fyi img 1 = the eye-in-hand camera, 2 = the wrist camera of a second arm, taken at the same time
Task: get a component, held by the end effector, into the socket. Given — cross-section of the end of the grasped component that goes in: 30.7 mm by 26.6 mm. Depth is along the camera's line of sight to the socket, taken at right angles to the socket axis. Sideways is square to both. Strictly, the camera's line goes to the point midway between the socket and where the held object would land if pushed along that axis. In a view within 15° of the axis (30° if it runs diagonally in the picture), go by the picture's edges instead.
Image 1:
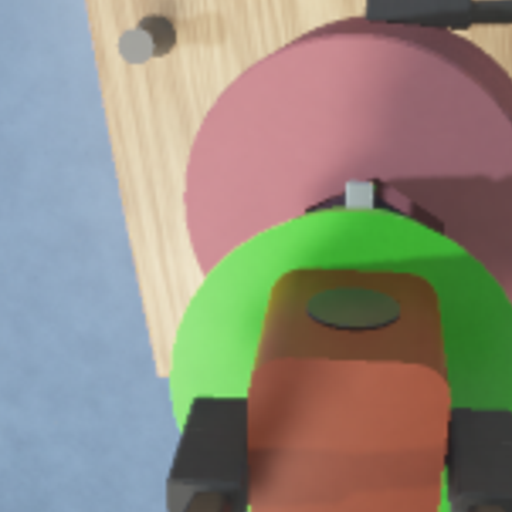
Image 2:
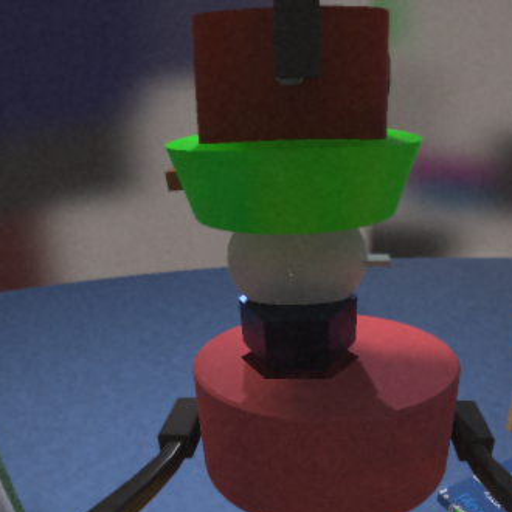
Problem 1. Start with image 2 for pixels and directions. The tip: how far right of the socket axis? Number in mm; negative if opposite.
0.0

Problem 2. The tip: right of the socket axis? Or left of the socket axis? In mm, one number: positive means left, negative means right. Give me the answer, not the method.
0.0

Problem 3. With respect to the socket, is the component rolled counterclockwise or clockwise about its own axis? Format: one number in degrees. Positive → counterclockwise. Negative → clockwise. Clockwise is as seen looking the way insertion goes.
0

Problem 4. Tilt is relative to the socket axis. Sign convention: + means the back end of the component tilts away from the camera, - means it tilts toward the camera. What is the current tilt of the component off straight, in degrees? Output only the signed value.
-10

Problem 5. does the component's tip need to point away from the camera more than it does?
no

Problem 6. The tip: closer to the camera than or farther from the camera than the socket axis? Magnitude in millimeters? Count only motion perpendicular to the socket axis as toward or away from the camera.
farther, 2.6 mm

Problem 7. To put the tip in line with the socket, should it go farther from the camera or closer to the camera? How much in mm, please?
closer, 2.6 mm

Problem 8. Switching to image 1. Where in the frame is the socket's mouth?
(372, 253)

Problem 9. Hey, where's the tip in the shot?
(357, 256)

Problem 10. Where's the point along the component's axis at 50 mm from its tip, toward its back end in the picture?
(351, 374)

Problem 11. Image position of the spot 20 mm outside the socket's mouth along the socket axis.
(353, 289)

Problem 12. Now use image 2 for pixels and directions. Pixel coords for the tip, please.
(299, 344)

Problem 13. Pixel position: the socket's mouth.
(299, 356)

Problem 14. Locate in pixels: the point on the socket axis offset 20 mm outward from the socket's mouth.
(298, 284)

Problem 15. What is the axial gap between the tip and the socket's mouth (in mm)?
2.6 mm

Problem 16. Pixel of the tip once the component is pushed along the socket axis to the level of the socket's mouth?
(299, 353)

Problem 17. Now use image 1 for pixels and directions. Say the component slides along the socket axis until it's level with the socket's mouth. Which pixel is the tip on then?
(359, 252)
